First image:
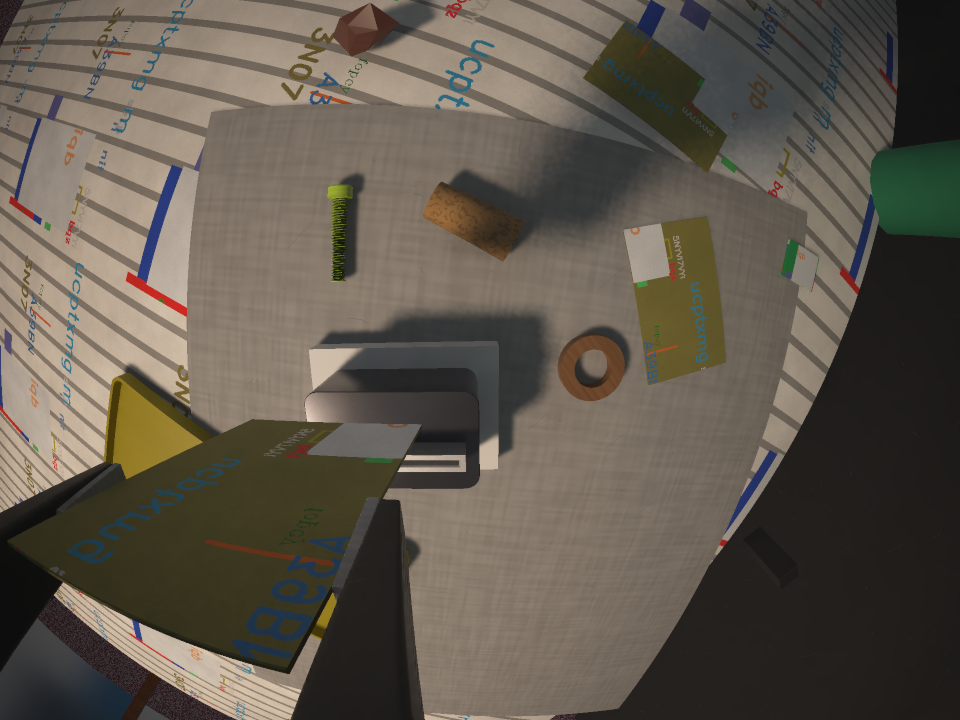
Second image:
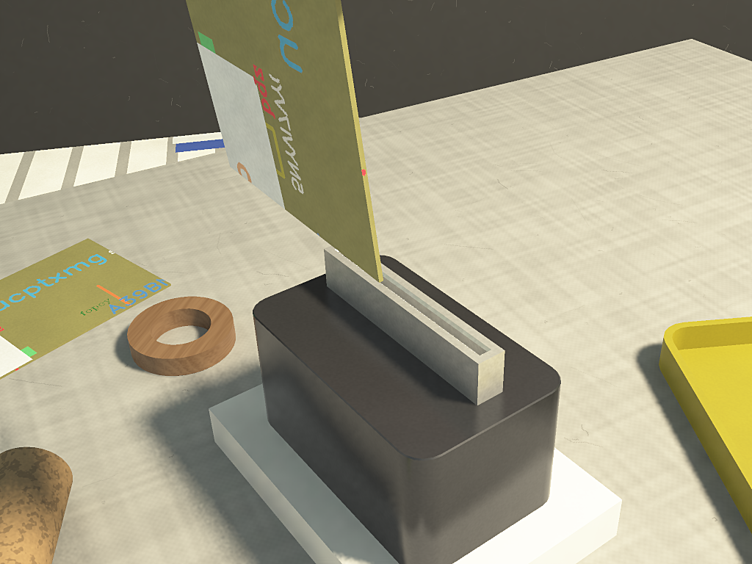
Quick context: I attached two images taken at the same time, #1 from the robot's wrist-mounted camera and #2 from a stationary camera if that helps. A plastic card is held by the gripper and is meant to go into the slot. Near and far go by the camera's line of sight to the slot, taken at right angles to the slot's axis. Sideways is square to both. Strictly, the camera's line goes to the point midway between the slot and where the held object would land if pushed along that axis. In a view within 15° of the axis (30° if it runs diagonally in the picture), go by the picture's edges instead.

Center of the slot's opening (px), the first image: (388, 463)
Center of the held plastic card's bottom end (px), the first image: (330, 423)
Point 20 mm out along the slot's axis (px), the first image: (378, 489)
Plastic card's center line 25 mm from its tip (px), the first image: (293, 450)
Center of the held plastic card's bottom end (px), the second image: (298, 218)
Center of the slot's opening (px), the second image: (406, 295)
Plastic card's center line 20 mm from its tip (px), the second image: (279, 127)
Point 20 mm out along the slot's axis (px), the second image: (404, 222)
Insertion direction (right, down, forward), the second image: [0.04, 0.83, 0.55]
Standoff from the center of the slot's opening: 35.7 mm
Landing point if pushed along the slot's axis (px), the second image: (313, 363)
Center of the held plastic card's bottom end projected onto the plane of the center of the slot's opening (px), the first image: (360, 387)
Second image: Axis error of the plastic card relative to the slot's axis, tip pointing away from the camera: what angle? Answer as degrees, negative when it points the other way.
6
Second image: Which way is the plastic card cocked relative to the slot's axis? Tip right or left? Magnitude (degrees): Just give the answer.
Right, 5°
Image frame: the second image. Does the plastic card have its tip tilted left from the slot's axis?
No
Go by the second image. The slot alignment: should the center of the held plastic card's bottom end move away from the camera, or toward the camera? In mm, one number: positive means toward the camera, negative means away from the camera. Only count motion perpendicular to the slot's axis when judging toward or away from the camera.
-23.8
